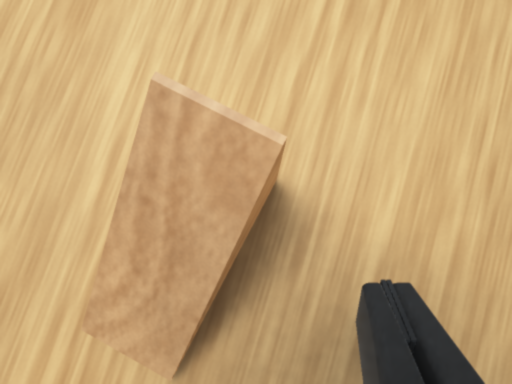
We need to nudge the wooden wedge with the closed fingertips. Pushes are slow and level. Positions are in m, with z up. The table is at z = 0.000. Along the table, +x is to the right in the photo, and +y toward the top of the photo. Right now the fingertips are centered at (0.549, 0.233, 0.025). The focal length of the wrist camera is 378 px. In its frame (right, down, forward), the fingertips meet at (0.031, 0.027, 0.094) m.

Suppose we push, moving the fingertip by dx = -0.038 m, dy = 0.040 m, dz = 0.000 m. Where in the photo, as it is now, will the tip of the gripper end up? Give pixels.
(229, 144)

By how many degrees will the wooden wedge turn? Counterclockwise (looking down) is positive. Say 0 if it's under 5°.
31
